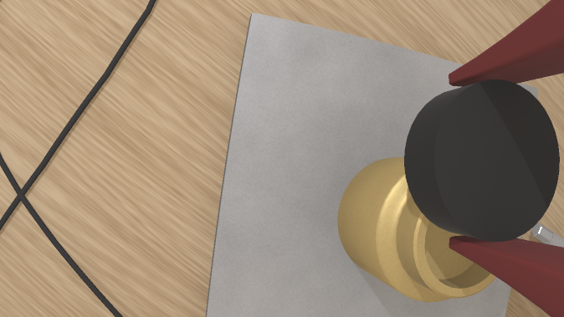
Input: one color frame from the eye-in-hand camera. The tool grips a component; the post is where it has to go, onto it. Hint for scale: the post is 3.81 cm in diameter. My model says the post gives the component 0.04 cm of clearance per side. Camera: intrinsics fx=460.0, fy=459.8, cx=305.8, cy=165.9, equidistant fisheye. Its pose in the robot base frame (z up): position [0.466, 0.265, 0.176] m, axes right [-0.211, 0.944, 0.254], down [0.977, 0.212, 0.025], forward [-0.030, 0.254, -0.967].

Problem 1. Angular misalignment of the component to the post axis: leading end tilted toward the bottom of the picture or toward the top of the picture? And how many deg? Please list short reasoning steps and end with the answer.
Leading end at x=468, y=161
10 mm back along its center line: x=487, y=160
If it were straight, that would be at x=488, y=161
The difference has a component of 0.9 px toward the top of the picture
At about 3.62 px/mm, that's 0.9 / 3.62 = 0.2 mm
Its rear end leans asin(0.2 / 10) = 1° that way, so its leading end points toward the bottom of the picture
=> 1° down

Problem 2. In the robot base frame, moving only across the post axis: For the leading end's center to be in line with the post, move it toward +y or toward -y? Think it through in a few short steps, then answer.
Move toward the bottom of the picture ≈ 23.2 mm, along [1.00, 0.05, 0.00]
Move away from the viewer ≈ 7.1 mm, along [-0.05, 1.00, 0.00]
y: 23.2 × 0.05 + 7.1 × 1.0 = 8.3 mm
=> +y

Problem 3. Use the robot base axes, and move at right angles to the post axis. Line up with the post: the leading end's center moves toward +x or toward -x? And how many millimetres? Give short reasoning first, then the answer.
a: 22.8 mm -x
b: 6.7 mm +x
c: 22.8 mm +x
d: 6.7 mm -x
Move toward the bottom of the picture ≈ 23.2 mm, along [1.00, 0.05, 0.00]
Move away from the viewer ≈ 7.1 mm, along [-0.05, 1.00, 0.00]
x: 23.2 × 1.0 + 7.1 × -0.05 = 22.8 mm
=> c

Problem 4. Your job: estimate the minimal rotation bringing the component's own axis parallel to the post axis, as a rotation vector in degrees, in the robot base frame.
[-1, 1, 0]

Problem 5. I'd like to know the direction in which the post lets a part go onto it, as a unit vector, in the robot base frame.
[0.00, 0.00, -1.00]

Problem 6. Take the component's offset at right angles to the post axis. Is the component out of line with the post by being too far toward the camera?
Yes

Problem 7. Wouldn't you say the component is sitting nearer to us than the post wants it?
Yes

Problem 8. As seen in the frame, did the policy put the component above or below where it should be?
Above

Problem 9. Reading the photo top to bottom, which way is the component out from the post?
Toward the top

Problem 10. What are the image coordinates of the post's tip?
x=468, y=239

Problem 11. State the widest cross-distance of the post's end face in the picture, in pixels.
118

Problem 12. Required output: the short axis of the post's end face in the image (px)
93

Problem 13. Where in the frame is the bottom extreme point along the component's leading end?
x=457, y=233

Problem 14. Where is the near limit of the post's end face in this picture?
x=418, y=233

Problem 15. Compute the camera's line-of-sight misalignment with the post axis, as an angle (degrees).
36

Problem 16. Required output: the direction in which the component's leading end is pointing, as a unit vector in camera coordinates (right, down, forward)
[-0.24, 0.00, 0.97]

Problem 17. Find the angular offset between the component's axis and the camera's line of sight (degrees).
34

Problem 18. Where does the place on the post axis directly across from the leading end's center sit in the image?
x=474, y=241

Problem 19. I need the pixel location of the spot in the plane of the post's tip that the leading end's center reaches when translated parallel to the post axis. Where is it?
x=462, y=161
